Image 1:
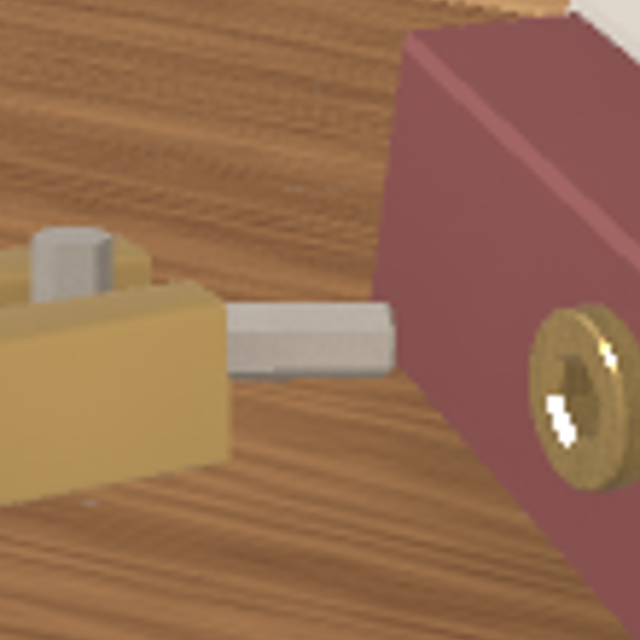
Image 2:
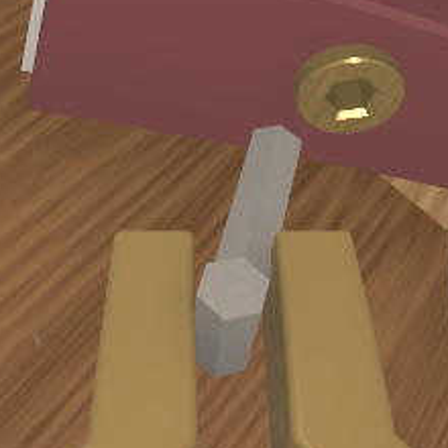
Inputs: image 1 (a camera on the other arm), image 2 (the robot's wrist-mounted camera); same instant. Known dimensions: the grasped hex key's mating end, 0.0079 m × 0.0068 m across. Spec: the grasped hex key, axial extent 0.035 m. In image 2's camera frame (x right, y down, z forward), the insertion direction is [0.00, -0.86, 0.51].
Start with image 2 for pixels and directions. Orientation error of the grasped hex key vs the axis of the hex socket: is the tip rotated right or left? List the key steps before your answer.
Tip at (276, 141)
30 mm back along its center line: (226, 326)
If it were straight, that would be at (297, 340)
The difference has a component of 65.7 px left
At about 8.46 px/mm, that's 65.7 / 8.46 = 7.8 mm
Its back end leans asin(7.8 / 30) = 15° that way, so its tip points right
So: right
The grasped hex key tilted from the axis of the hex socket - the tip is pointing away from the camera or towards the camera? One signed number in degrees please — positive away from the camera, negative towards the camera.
+7
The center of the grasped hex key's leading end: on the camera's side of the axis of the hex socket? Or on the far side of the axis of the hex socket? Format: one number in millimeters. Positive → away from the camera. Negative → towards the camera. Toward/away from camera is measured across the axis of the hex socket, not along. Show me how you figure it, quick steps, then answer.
Image 2: tip at (276, 141), hex socket at (351, 99)
Image 1: tip at (389, 339), hex socket at (573, 401)
Let g be the gap along the axis, d the offset away from image 2's camera, and s the offset to the right in image 2
s ≈ -12.1 mm
In image 2 it looks 3.6 mm out along the axis: 0.75 g + 0.65 d + 0.05 s = 3.6
In image 1 it looks -8.9 mm across the axis (down is positive): 1.0 d + 0.08 s = -8.9
Solving: g = 12.5 mm, d = -7.9 mm
So: -7.9
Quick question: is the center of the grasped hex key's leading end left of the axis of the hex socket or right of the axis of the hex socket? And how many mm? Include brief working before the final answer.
Tip at (276, 141), hex socket at (351, 99)
Gap along the axis ≈ 12.4 mm
Pushed straight in, it lands at (268, 78)
Its miss has a component of 77.6 px left
Scale that way ≈ 6.42 px/mm
Offset = 77.6 / 6.42 = 12.1 mm
So: left, 12.1 mm
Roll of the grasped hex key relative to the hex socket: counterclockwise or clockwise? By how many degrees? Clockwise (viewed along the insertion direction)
counterclockwise, 15 degrees
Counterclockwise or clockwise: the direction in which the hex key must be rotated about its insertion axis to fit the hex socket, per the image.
clockwise
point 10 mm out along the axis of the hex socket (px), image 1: (480, 417)
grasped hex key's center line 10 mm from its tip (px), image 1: (288, 341)
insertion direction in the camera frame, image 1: [0.93, -0.13, 0.34]
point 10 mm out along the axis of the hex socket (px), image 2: (361, 148)
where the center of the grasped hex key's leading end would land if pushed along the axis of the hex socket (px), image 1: (501, 322)
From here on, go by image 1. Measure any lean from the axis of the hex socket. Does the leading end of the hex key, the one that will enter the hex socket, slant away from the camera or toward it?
toward
